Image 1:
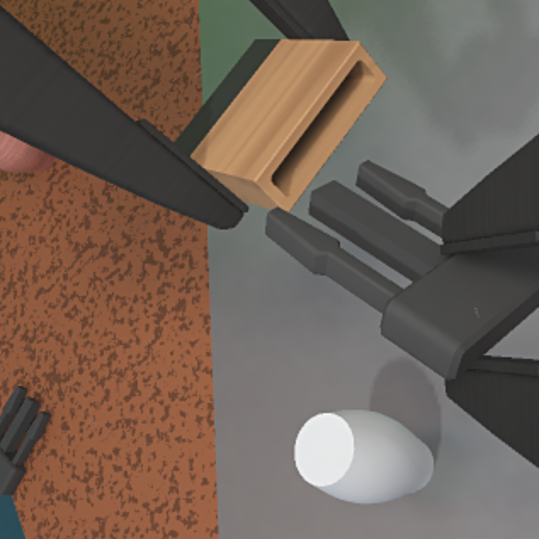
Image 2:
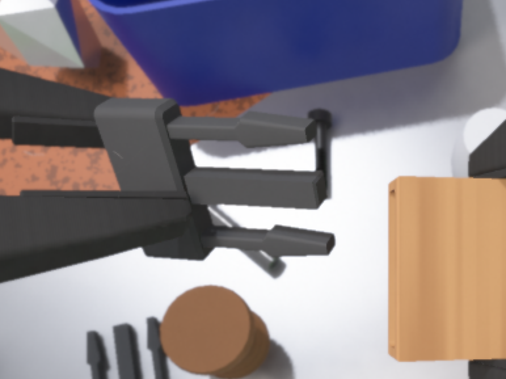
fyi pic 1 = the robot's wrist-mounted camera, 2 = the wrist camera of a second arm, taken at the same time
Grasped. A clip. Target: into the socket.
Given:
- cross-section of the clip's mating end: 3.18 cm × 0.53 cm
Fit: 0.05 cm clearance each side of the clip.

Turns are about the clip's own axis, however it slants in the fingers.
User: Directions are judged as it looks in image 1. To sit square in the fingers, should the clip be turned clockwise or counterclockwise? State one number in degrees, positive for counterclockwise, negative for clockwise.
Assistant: -30

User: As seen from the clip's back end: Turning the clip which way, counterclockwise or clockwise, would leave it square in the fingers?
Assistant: clockwise

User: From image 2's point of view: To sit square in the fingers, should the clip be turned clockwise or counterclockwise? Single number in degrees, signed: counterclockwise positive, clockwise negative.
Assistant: 30
